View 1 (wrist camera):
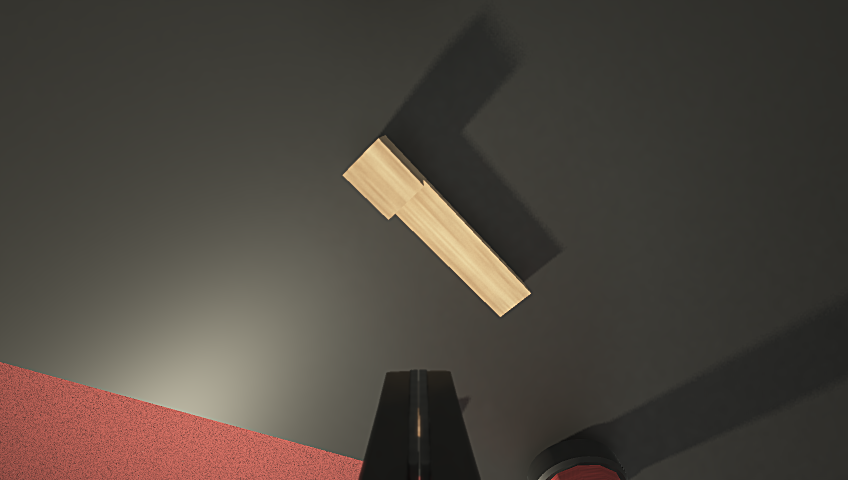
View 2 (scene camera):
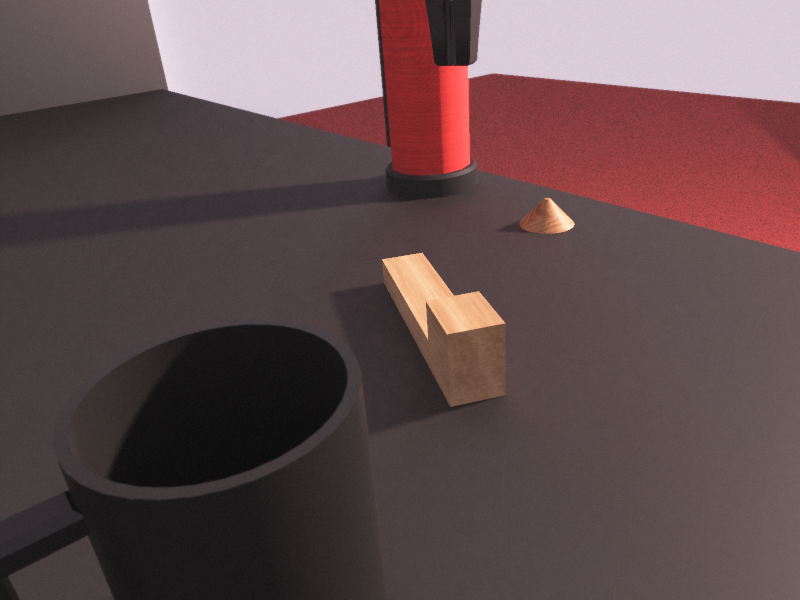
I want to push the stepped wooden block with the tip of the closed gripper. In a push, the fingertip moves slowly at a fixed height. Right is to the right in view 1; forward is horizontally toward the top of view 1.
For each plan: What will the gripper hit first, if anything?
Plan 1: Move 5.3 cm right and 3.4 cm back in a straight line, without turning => Nothing
